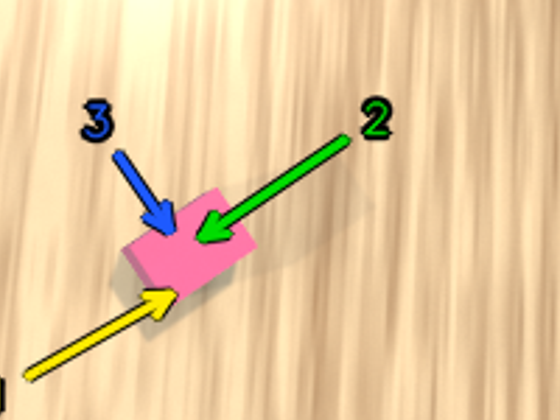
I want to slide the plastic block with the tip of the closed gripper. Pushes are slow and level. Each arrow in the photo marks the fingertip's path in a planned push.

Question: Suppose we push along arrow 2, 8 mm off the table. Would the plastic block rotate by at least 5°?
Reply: No.
